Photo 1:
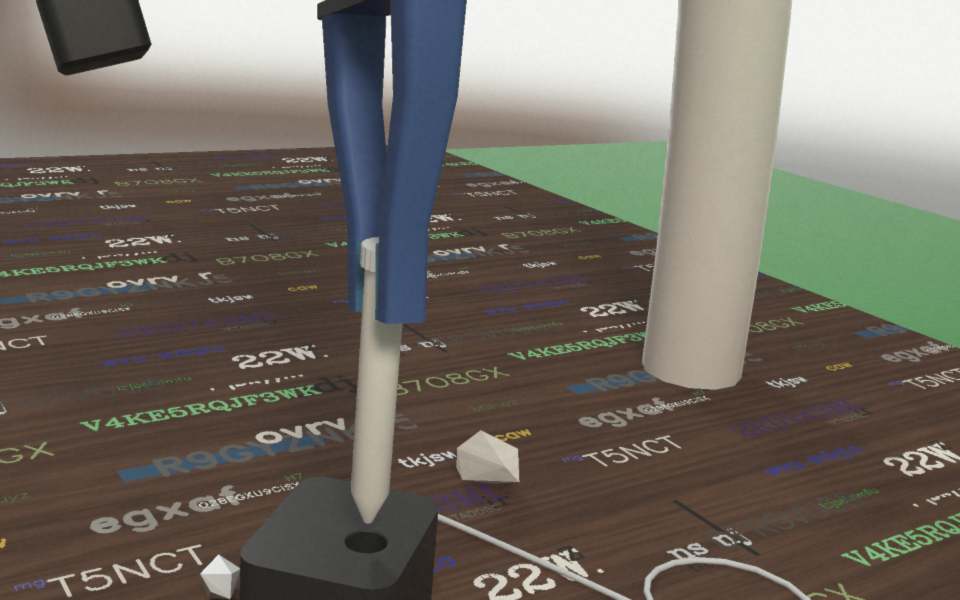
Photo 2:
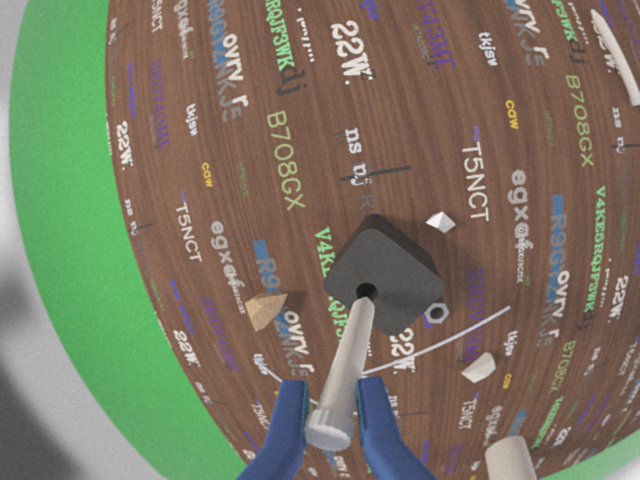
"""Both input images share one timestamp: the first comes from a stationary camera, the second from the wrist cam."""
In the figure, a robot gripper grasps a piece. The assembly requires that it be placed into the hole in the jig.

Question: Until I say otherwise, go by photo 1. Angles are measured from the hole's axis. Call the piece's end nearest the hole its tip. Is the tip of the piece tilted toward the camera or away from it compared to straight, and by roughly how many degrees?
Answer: Away from the camera, 2.2°

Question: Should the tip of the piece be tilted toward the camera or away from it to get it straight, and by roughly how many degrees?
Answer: Toward the camera, 2.2°
